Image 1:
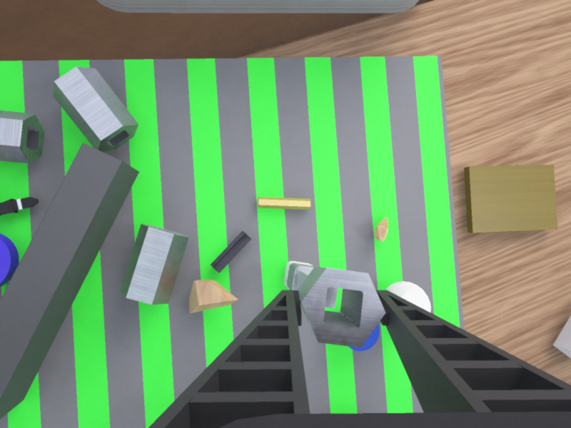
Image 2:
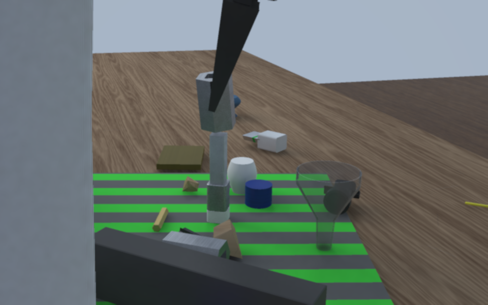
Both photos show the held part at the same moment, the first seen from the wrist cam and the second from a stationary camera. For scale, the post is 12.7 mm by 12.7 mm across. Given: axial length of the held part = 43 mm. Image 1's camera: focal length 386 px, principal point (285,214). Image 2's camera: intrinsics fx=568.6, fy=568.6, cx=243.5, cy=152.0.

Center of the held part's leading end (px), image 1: (327,296)
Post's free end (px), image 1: (324,293)
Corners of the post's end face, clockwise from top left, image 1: (313,278), (338,282), (334,308), (309,305)
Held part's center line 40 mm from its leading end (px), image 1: (342,306)
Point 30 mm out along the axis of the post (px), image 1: (341,305)
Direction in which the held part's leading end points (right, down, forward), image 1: [-0.02, 0.12, 0.99]
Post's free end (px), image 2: (218,133)
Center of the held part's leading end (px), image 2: (218,126)
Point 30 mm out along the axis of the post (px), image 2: (218,98)
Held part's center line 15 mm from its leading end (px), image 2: (217,109)
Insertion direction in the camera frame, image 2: [-0.02, 0.95, 0.31]
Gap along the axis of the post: 6.8 mm
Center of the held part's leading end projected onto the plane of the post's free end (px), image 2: (218,133)
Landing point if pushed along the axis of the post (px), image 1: (324,294)
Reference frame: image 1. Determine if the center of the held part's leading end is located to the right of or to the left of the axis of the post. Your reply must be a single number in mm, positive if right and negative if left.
0.0
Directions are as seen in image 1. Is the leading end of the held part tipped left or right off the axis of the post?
Right
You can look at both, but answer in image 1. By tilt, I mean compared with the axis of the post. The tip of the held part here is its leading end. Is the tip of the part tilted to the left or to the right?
The tip is tilted to the right.
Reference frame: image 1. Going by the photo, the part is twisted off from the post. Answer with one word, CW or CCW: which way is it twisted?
CCW
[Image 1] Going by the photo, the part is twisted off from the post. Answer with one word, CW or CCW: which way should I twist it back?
CW
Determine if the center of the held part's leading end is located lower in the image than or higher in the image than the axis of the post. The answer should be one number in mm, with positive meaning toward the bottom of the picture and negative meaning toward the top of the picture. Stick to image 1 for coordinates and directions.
+0.1
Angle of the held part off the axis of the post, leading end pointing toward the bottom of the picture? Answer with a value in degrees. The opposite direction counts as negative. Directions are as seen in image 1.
+4.7
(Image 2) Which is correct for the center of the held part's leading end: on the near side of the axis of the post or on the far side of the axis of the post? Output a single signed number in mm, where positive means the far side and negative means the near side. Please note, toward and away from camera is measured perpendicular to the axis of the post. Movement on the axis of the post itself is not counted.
0.0
